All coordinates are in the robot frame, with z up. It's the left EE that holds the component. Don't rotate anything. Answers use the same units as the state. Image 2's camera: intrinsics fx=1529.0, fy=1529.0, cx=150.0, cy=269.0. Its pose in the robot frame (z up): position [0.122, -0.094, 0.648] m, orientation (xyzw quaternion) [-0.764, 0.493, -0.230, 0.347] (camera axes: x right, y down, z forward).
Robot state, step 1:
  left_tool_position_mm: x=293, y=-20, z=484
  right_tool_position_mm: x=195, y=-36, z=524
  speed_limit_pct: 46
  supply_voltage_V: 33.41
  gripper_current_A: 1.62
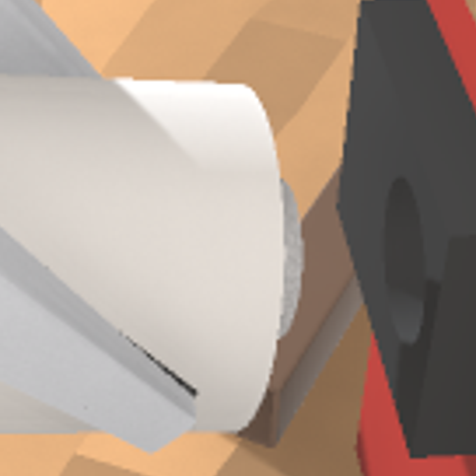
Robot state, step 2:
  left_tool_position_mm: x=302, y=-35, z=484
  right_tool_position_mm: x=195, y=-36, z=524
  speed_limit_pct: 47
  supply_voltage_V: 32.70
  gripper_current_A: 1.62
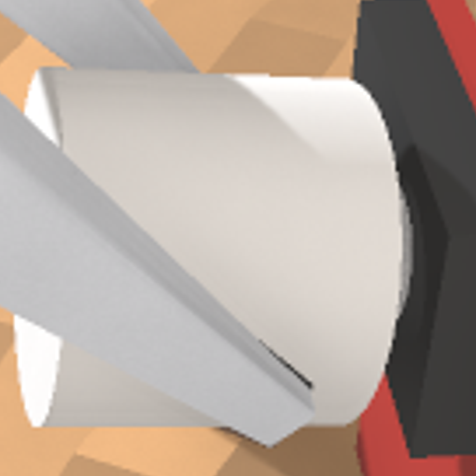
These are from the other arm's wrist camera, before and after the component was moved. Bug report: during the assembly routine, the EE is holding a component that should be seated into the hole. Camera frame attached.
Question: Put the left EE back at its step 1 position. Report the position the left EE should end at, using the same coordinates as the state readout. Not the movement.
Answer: x=293, y=-20, z=484
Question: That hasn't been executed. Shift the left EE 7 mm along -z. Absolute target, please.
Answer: x=302, y=-35, z=477
